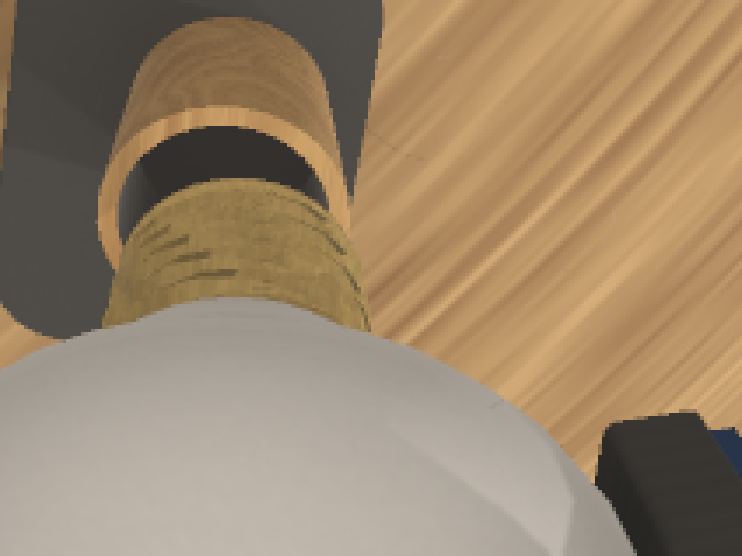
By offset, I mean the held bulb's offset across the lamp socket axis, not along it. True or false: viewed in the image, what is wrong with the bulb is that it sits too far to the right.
True
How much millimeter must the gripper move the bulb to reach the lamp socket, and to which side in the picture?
2 mm to the left
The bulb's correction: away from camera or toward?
Away from the camera.
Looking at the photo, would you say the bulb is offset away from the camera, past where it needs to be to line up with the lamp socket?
No
